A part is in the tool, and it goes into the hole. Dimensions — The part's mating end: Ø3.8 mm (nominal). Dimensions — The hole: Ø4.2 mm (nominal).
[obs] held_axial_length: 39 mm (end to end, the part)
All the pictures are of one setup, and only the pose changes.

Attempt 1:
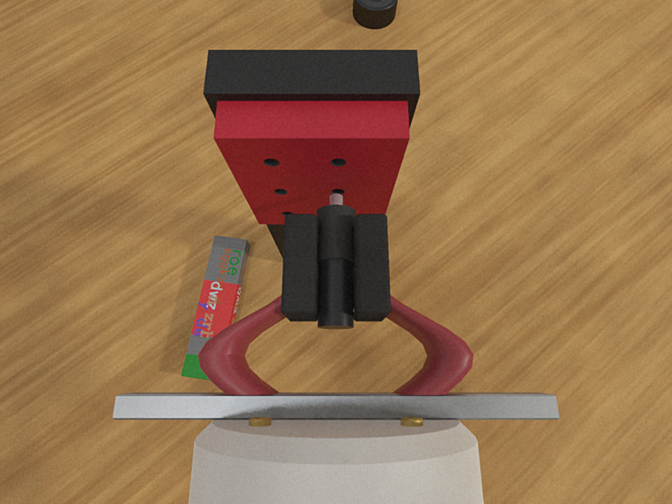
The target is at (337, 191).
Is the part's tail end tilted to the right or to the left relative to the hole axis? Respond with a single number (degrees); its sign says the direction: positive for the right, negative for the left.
0
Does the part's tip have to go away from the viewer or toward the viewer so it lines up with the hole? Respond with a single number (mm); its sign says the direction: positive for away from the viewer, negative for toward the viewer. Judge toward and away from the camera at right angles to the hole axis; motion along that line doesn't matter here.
1.4
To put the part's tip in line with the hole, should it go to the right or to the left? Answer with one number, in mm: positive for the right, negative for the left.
0.6
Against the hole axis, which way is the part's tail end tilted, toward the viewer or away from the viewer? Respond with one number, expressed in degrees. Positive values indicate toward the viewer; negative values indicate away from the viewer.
0

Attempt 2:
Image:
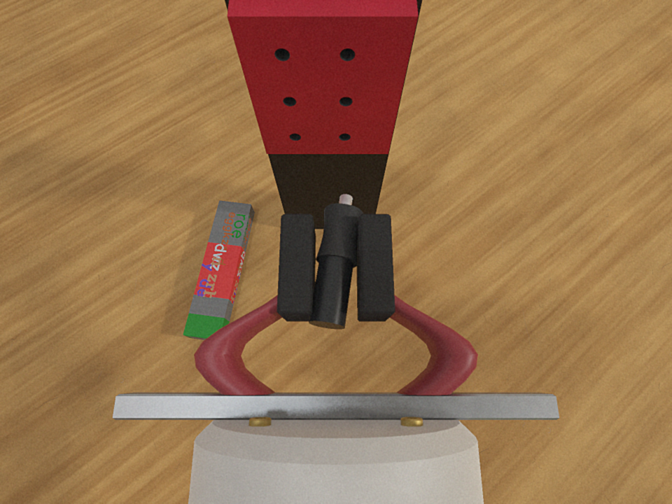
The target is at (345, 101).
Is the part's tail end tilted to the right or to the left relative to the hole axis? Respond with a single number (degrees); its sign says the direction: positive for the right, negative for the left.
-8
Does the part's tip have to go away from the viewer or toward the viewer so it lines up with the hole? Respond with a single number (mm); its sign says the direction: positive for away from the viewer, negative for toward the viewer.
-7.5
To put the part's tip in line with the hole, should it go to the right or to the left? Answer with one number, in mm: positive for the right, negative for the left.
0.2
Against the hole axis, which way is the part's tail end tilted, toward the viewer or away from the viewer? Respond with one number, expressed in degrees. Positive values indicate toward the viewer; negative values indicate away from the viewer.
0

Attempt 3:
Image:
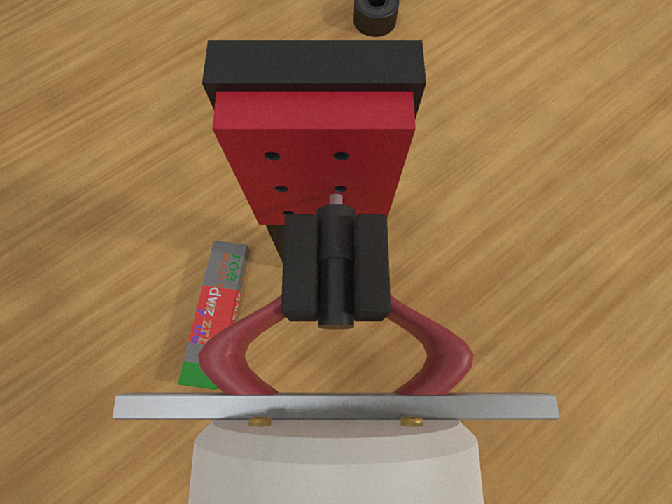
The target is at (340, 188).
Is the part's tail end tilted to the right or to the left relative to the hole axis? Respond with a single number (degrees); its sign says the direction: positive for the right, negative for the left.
0
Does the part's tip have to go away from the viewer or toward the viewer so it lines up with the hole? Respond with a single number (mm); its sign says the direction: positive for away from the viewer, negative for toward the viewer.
-2.3
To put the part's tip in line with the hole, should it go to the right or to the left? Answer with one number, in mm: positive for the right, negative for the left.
1.4
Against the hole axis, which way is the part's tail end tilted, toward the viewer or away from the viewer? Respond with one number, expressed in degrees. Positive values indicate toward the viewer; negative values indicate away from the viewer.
0

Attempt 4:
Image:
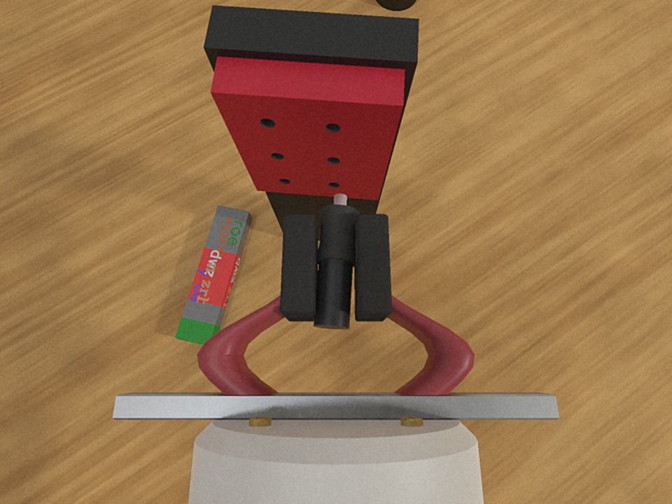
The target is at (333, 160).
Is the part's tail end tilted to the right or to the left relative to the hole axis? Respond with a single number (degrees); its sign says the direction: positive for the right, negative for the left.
1
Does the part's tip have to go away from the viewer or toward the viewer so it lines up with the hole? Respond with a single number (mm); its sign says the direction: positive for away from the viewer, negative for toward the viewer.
0.2
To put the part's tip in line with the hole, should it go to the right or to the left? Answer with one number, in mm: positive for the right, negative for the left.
-3.1
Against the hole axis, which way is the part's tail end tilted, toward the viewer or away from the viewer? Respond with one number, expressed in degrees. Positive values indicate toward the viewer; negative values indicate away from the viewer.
1

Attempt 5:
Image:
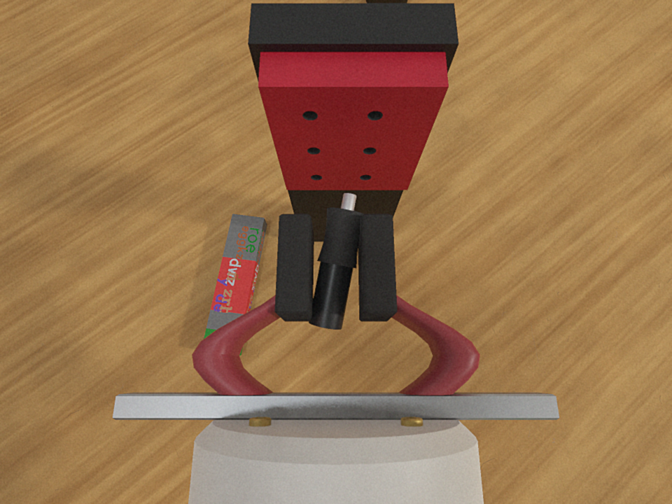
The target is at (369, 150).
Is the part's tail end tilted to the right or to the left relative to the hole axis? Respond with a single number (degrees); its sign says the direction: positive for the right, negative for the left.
-12
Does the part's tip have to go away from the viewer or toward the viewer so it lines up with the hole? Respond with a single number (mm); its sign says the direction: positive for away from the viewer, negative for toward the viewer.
3.0
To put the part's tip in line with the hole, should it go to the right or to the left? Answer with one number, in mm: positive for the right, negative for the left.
6.2
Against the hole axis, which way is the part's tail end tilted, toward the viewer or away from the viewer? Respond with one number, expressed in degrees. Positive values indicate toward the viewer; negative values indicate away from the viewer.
-14
